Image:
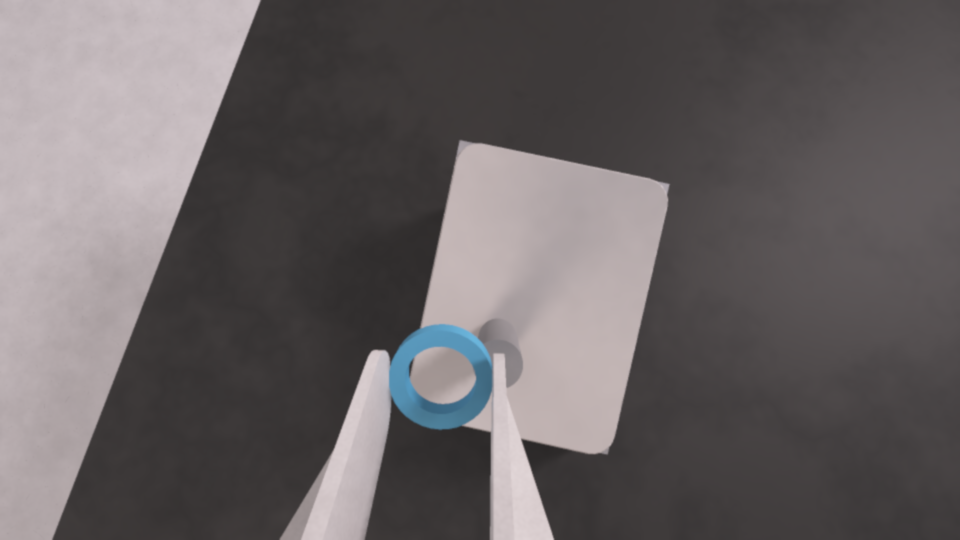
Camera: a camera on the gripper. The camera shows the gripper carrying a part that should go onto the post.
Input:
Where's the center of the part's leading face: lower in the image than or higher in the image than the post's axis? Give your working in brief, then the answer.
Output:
Leading end at (442,371), post at (497,364)
Gap along the axis ≈ 16.0 mm
Pushed straight on, it lands at (448,358)
Its miss has a component of 6.0 px up in the image
Scale that way ≈ 3.6 px/mm
Offset = 6.0 / 3.6 = 1.7 mm
Answer: Higher
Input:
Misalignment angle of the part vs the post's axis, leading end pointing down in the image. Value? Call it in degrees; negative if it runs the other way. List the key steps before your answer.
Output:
Leading end at (442,371)
10 mm back along its center line: (438,388)
If it were straight, that would be at (438,382)
The difference has a component of 6.2 px down in the image
At about 4.38 px/mm, that's 6.2 / 4.38 = 1.4 mm
Its back end leans asin(1.4 / 10) = 8° that way, so its leading end points up in the image
Answer: -8
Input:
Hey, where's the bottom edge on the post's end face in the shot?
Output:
(497,389)
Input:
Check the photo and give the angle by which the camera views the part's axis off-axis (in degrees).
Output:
22
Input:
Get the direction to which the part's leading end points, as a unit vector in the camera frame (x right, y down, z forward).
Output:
[0.02, -0.18, 0.98]
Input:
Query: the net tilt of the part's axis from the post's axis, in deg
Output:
8
